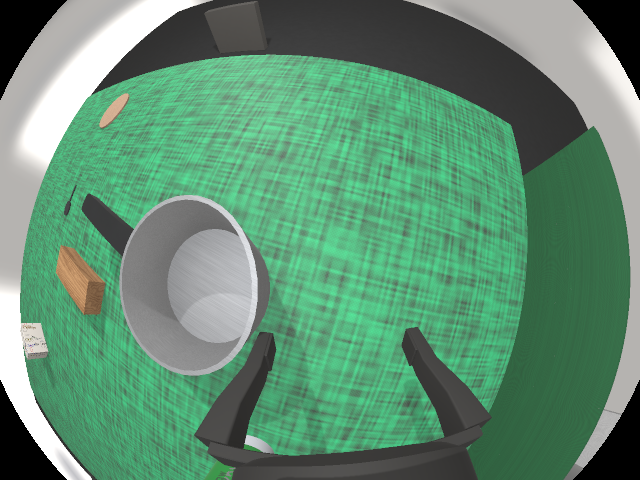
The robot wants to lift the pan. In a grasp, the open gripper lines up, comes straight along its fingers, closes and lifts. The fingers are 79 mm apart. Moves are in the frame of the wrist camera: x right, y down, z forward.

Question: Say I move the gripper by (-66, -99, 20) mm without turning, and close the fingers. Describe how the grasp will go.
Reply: A finger hits the pan on the way in.

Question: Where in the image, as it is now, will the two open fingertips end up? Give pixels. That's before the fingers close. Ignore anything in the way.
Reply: (194, 188) and (298, 180)
